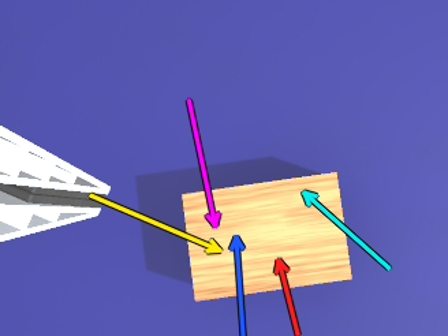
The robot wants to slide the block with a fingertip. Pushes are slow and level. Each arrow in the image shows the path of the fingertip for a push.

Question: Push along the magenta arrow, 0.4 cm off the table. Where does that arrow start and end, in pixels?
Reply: From (189, 100) to (215, 225)

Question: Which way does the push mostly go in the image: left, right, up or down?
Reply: down

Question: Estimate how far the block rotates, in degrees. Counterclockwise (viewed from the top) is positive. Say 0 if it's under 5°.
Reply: 30
